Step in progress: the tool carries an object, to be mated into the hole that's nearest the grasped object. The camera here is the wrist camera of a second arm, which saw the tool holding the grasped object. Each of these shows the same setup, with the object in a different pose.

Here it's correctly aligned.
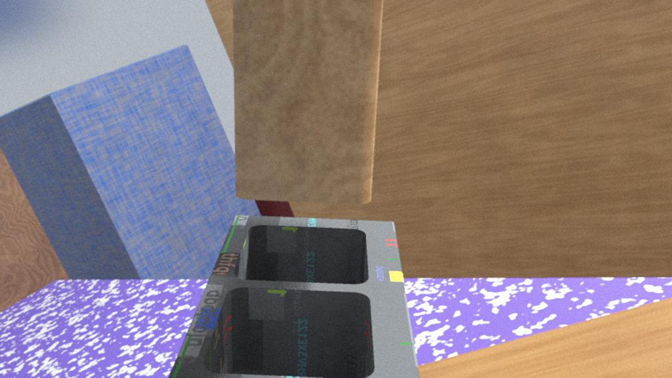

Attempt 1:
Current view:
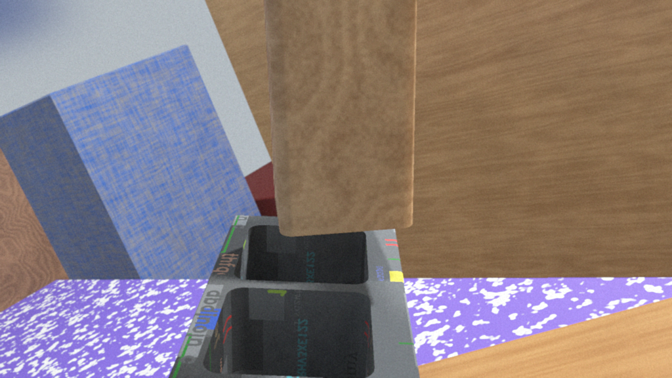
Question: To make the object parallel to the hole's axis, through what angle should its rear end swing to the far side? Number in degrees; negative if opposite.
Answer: 0
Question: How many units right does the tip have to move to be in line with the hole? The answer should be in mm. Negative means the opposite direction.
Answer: -7
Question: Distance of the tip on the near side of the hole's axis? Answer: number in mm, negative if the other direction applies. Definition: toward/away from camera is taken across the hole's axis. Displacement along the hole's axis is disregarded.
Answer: 1
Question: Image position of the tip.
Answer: (339, 207)
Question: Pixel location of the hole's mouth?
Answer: (304, 252)
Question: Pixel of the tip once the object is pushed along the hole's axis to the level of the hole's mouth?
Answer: (337, 254)

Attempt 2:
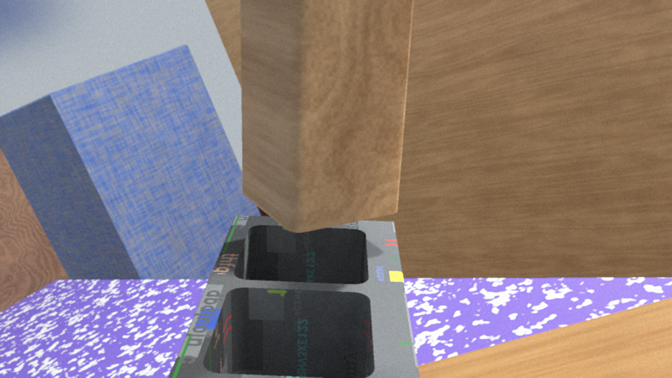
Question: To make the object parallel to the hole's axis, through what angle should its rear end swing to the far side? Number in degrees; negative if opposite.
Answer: 0
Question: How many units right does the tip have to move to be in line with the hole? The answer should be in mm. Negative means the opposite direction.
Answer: -3
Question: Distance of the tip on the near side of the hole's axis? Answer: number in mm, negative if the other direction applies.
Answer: -4
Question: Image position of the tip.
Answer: (318, 201)
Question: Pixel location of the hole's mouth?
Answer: (304, 252)
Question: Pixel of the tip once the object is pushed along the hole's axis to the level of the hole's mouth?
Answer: (316, 243)

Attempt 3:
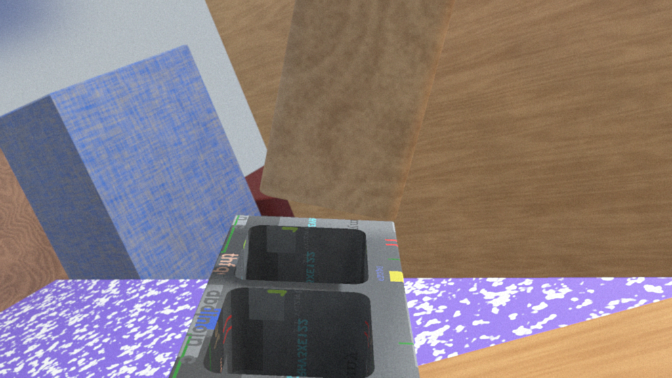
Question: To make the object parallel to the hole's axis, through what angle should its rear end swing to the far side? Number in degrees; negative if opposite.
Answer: 1
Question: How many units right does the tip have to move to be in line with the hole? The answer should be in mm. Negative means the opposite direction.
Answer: -5
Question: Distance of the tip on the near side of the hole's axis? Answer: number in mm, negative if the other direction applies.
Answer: 4
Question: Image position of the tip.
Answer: (329, 183)
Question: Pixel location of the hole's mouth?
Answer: (304, 252)
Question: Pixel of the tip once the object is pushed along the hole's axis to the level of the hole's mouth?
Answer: (326, 261)

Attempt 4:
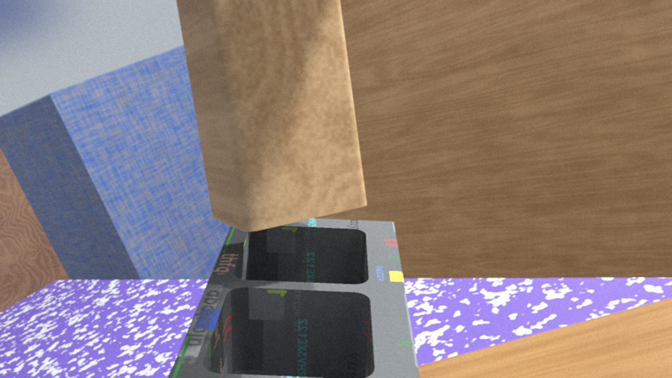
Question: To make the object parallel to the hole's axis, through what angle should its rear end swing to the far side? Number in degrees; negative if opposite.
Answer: -12
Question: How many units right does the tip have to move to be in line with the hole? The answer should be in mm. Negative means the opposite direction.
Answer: 4
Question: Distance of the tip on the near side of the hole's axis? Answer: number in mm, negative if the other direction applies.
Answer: 1
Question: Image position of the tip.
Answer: (287, 210)
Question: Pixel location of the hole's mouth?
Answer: (304, 252)
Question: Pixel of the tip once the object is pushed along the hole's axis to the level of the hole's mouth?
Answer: (286, 254)

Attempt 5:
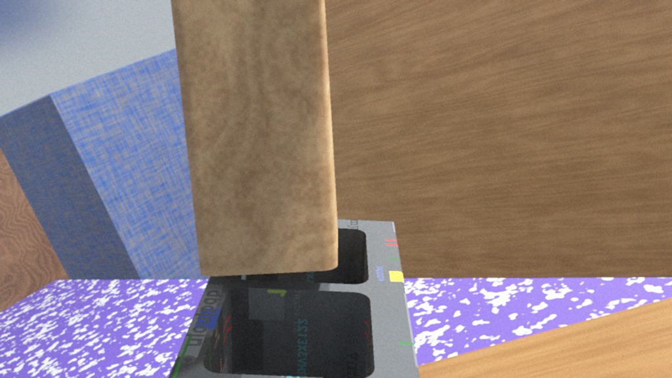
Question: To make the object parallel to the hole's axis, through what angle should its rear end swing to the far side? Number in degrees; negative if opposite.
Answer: -7
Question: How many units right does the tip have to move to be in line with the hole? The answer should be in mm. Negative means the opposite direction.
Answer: 6
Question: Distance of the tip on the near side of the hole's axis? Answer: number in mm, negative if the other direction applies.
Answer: 6
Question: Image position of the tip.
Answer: (274, 251)
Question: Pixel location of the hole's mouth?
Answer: (304, 252)
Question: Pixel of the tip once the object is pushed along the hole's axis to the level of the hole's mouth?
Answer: (274, 264)

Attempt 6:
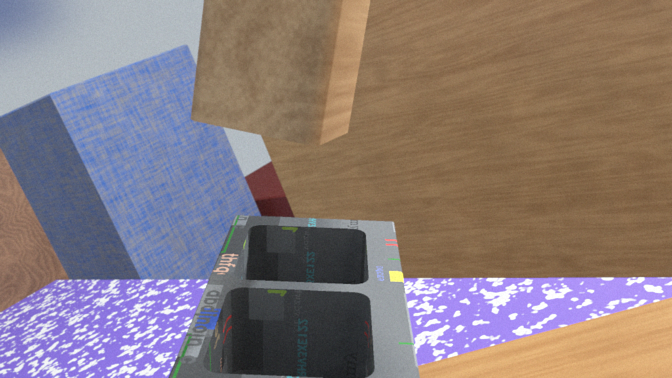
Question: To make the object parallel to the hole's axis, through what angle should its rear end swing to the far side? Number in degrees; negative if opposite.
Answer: -6
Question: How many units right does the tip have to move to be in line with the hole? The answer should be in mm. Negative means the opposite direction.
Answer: 7
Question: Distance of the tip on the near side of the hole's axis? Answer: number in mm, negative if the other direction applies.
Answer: -1
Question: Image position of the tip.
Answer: (273, 125)
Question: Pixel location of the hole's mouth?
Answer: (304, 252)
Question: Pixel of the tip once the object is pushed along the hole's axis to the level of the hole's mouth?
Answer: (273, 248)

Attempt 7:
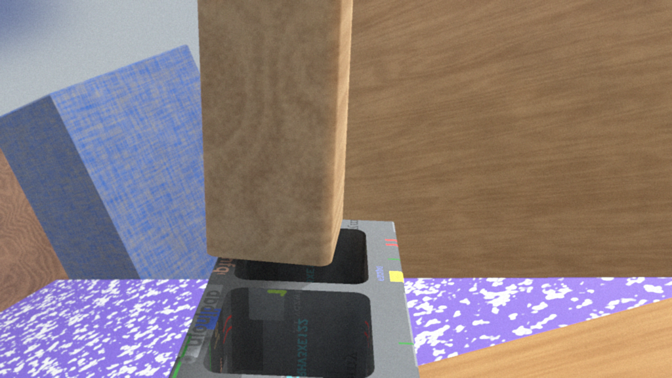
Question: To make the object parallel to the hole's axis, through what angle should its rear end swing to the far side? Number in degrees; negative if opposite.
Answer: 2
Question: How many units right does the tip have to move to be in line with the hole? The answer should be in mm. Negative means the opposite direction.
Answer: 5
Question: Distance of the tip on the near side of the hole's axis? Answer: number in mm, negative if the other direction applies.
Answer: -4
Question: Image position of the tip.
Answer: (278, 233)
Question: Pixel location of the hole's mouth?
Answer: (304, 252)
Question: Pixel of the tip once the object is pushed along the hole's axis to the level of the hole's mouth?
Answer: (278, 243)
